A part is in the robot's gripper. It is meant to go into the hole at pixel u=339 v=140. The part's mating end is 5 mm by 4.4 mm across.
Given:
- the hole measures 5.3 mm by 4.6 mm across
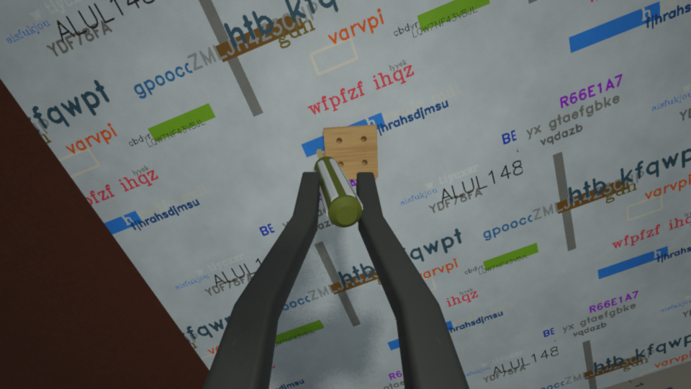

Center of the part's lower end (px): (319, 151)
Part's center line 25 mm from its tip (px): (323, 161)
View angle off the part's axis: 16.3 degrees
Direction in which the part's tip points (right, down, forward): [-0.19, -0.39, 0.90]
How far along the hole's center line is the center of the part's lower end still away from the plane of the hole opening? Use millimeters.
Hard to tell from nearly end-on: roughly 13 to 41 mm. A side view would help.
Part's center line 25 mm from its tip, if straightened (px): (318, 158)
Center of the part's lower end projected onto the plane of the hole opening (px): (320, 144)
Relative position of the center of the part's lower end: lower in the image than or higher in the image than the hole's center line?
Lower
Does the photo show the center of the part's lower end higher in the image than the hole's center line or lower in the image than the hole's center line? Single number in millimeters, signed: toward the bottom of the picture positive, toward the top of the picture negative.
+2.6
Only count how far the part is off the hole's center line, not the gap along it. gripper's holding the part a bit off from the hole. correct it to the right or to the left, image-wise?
to the right
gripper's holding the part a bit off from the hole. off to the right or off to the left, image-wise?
to the left
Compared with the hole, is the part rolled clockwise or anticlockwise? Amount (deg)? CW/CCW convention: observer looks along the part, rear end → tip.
Hard to tell from this view: probably between 13.0 degrees clockwise and 27.0 degrees anticlockwise. A closer look or another angle would help.
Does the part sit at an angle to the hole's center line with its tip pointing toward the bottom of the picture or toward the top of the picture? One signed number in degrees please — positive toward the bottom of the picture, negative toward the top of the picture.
-4.5
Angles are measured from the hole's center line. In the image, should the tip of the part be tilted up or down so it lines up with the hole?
down
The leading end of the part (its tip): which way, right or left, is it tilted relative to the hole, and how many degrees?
Left, 8.0°
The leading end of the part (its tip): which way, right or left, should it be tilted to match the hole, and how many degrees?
Right, 8.0°
